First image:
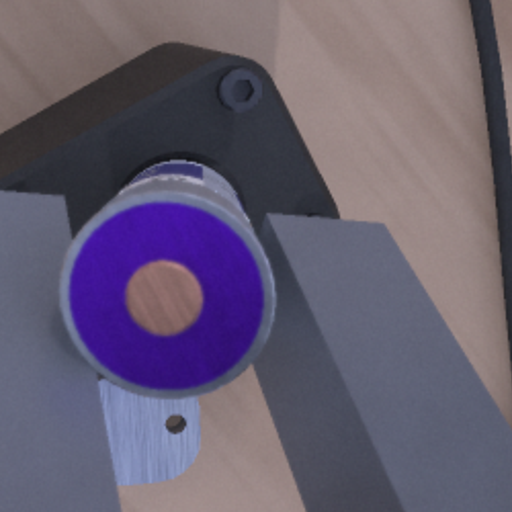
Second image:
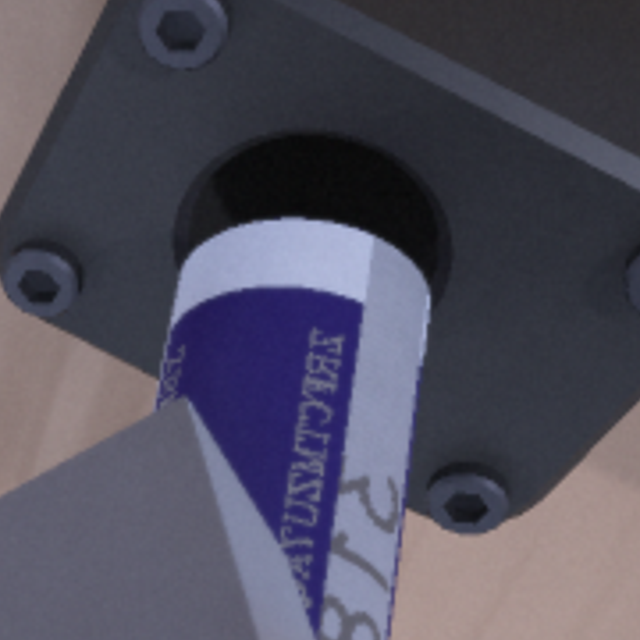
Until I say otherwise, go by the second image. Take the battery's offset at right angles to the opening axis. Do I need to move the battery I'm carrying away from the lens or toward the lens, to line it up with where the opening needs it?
I need to move it toward the lens.
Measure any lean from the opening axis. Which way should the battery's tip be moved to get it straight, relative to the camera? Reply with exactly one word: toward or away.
away
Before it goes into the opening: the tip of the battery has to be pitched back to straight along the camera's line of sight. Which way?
Away from the lens
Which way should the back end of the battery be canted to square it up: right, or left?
It should be canted left.
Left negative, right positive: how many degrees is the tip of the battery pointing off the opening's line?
-6°
